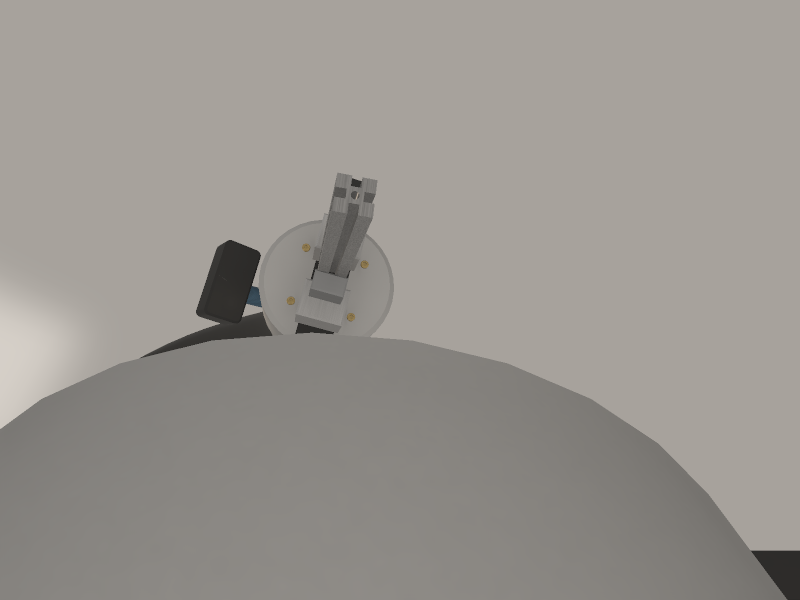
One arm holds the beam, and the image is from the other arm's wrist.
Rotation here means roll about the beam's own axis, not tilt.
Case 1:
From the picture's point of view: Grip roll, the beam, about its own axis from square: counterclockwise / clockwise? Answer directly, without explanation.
Counterclockwise
